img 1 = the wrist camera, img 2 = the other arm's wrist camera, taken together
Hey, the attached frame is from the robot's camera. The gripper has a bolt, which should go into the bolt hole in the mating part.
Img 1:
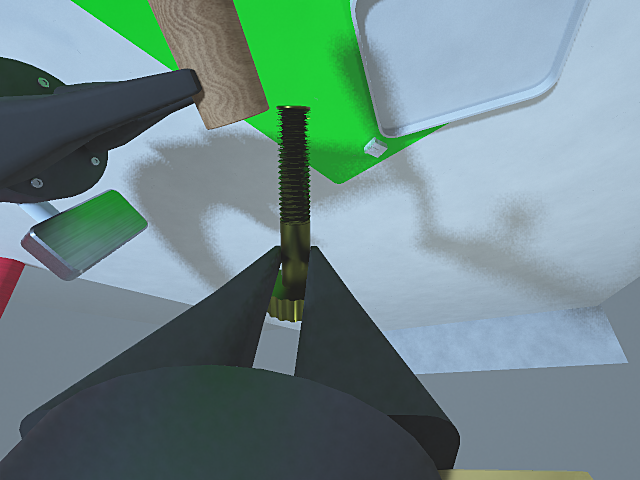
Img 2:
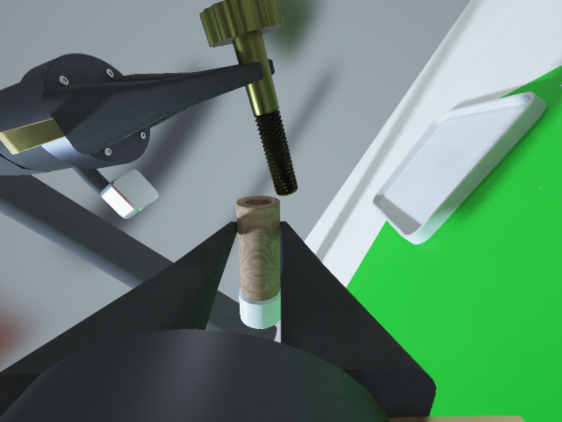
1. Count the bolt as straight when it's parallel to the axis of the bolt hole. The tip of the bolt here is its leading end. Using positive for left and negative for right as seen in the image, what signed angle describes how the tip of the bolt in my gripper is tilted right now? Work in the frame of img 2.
-14.2°
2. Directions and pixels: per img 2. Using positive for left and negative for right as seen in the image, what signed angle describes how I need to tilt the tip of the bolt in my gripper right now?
14.2°
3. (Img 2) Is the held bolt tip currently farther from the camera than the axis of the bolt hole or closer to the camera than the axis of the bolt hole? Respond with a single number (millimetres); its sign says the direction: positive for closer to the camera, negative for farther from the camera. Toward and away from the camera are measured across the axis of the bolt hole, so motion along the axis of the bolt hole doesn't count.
-16.7
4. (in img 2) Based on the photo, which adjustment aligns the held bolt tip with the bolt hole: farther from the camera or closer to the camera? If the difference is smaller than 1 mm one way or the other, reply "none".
Closer
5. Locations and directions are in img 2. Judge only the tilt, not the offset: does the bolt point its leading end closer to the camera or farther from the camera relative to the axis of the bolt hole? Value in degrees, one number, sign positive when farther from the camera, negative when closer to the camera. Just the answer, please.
13.0
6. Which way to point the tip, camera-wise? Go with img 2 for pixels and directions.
Toward the camera.
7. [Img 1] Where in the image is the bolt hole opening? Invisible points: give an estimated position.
(238,119)
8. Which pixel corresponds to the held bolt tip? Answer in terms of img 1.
(293,106)
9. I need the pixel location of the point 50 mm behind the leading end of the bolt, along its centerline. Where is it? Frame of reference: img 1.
(295,215)
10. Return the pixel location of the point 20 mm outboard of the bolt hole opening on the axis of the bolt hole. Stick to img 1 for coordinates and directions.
(257,165)
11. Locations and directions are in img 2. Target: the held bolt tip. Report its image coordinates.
(287,190)
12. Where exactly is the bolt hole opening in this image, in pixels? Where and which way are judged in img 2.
(258,200)
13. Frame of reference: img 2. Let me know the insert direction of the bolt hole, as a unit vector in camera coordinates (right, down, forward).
[0.00, 0.95, 0.31]
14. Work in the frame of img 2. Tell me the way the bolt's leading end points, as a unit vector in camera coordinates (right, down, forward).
[0.24, 0.83, 0.51]
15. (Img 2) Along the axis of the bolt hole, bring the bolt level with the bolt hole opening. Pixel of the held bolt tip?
(287,194)
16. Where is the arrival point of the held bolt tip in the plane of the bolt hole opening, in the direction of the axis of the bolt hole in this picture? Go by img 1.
(291,100)
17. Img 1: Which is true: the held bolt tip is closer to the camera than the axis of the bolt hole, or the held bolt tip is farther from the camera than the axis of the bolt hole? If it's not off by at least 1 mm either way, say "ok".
Farther
